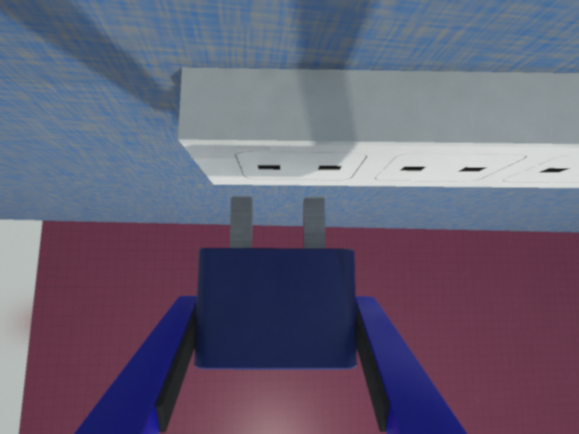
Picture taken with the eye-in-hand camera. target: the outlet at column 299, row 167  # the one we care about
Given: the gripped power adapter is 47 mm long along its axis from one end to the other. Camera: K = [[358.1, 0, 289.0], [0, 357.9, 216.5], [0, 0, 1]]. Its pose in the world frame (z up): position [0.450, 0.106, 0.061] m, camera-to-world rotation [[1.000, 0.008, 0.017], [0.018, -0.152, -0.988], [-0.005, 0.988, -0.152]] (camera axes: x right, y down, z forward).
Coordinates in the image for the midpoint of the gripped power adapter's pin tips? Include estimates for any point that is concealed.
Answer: [278, 197]
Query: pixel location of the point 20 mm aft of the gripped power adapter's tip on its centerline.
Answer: [277, 262]
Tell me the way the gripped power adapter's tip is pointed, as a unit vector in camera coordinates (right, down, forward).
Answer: [0.01, -0.99, 0.15]
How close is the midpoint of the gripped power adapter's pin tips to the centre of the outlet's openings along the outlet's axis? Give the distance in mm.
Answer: 14.9 mm
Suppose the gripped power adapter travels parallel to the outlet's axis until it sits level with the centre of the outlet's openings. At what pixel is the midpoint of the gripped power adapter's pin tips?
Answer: [278, 151]
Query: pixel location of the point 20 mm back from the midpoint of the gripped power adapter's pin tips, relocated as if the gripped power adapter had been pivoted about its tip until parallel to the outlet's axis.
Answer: [277, 262]
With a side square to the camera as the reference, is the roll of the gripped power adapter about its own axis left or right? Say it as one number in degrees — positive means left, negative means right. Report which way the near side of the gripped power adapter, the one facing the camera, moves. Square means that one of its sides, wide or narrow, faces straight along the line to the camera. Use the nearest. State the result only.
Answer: 0.9
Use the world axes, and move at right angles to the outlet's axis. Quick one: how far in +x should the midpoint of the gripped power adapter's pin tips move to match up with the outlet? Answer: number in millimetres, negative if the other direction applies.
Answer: 7.4
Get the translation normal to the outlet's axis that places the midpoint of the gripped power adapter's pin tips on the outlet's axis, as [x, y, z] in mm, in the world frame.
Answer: [7.4, -17.8, 0.0]
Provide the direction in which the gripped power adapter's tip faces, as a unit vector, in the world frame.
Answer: [0.00, 0.00, -1.00]
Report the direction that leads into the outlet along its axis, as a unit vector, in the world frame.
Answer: [0.00, 0.00, -1.00]
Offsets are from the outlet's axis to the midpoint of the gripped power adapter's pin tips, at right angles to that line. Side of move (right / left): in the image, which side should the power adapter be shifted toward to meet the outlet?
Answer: Right
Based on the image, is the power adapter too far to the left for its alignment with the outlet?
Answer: Yes
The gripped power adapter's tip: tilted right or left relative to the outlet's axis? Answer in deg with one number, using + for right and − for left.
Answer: 0.0
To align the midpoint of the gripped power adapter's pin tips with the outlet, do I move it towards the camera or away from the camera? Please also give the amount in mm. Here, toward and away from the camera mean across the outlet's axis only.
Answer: 18.0 mm away
